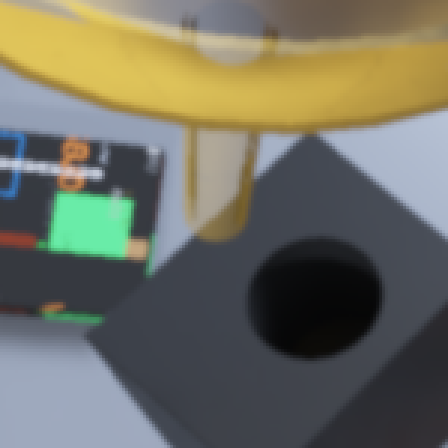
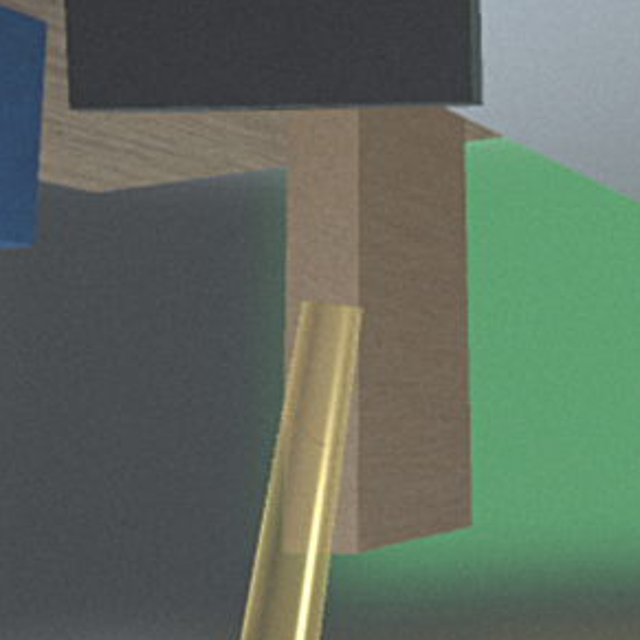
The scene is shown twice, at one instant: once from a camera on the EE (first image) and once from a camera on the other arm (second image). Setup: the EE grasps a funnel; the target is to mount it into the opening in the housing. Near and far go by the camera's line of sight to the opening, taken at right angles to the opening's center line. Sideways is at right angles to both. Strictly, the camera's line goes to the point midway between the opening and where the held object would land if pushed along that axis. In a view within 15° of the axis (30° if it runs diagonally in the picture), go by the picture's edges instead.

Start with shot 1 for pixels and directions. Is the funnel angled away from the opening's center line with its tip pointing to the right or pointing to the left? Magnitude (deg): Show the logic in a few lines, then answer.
Tip at [215, 214]
30 mm back along its center line: [226, 81]
If it were straight, that would be at [147, 73]
The difference has a component of 69.1 px to the right
At about 10.51 px/mm, that's 69.1 / 10.51 = 6.6 mm
Its rear end leans asin(6.6 / 30) = 13° that way, so its tip points to the left
So: 13 degrees left

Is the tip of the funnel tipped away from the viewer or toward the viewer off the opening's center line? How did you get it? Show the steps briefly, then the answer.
Tip at [215, 214]
30 mm back along its center line: [226, 81]
If it were straight, that would be at [147, 73]
The difference has a component of 30.1 px toward the viewer
At about 8.63 px/mm, that's 30.1 / 8.63 = 3.5 mm
Its rear end leans asin(3.5 / 30) = 7° that way, so its tip points away from the viewer
So: away

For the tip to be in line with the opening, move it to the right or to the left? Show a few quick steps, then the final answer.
Tip at [215, 214], opening at [315, 297]
Gap along the axis ≈ 23.2 mm
Pushed straight in, it lands at [255, 296]
Its miss has a component of 53.6 px to the left
Scale that way ≈ 7.94 px/mm
Offset = 53.6 / 7.94 = 6.8 mm
So: right

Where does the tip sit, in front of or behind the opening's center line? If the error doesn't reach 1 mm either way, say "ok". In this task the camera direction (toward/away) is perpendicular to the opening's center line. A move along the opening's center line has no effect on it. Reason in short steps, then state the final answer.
Shot 1: tip at [215, 214], opening at [315, 297]
Shot 2: tip at [332, 304], opening at [274, 109]
Let g be the gap along the axis, d the offset away from shot 1's camera, and s the offset to the right in shot 1
s ≈ -6.7 mm
In shot 1 it looks 13.1 mm out along the axis: 0.44 g + 0.9 d + 0.03 s = 13.1
In shot 2 it looks 23.3 mm out along the axis: 1.0 g + 0.01 d = 23.3
Solving: g = 23.3 mm, d = 3.4 mm
So: behind
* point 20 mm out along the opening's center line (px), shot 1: [287, 228]
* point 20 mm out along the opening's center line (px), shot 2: [280, 285]
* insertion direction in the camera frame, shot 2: [-0.02, -1.00, -0.06]
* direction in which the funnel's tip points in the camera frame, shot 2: [0.13, -0.98, 0.14]
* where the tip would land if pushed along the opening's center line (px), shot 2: [326, 108]
